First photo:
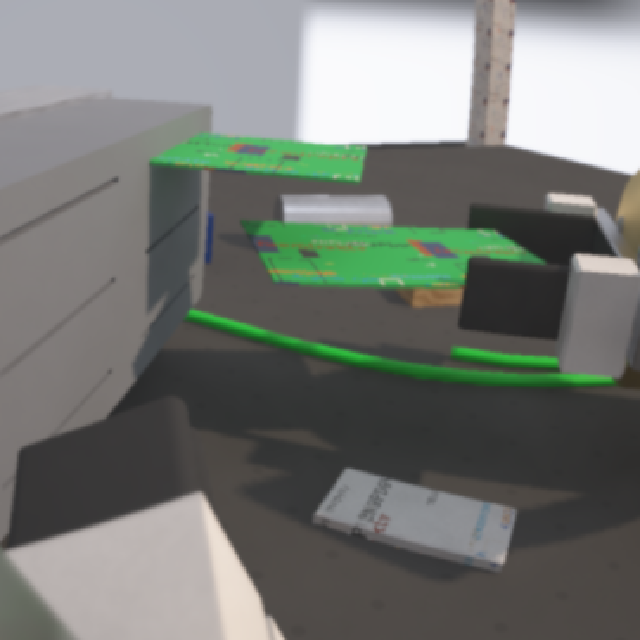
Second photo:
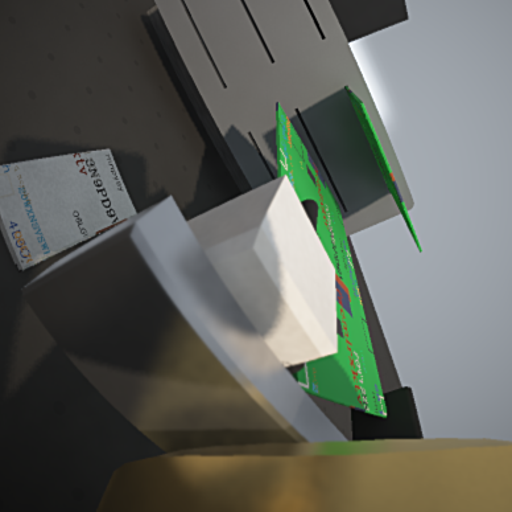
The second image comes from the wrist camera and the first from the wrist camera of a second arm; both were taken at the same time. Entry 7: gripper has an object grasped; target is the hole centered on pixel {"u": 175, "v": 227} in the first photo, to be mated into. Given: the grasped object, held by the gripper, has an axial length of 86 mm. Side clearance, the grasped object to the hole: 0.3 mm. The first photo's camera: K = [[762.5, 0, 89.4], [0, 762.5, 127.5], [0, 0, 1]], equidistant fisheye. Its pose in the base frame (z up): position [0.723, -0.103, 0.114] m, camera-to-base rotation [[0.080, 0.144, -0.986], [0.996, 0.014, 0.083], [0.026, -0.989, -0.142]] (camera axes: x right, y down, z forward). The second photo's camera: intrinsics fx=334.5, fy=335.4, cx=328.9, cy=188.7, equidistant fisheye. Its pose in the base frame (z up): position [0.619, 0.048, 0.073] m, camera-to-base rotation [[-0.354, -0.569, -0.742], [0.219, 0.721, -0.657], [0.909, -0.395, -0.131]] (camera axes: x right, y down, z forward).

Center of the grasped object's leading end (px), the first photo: (255, 248)
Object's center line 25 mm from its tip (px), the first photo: (343, 251)
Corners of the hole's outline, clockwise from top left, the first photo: (146, 249), (198, 204), (197, 209), (146, 255)
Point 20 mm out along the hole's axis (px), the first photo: (243, 235)
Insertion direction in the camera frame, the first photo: [-0.92, -0.08, 0.37]
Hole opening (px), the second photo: (322, 163)
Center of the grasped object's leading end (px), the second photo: (311, 160)
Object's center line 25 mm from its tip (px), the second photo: (319, 207)
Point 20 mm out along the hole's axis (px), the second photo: (323, 178)
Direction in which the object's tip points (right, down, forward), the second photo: [-0.14, -0.66, 0.74]
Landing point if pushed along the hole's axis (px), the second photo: (312, 142)
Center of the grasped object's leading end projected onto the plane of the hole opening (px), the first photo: (164, 237)
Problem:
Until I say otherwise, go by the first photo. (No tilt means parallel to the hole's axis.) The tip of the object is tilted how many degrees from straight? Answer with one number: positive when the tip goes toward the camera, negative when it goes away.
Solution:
+20°
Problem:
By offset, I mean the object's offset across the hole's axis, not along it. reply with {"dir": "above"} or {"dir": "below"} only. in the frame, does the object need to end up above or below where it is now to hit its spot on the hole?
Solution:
{"dir": "above"}
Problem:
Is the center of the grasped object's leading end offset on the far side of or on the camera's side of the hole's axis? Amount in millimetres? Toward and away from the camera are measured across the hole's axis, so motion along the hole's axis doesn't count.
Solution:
10.1 mm to the camera's side
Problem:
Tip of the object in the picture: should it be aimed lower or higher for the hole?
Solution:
higher
